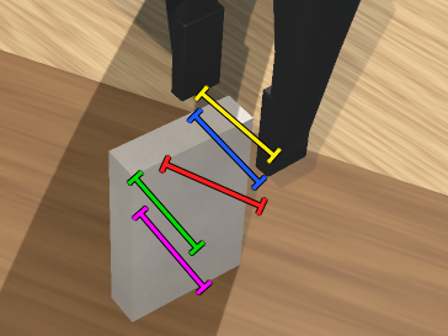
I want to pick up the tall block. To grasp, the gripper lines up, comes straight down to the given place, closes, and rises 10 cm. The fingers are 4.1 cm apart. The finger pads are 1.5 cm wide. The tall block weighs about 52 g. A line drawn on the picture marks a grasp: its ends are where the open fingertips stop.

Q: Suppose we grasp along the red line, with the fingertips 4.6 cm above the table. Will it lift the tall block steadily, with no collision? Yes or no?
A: Yes
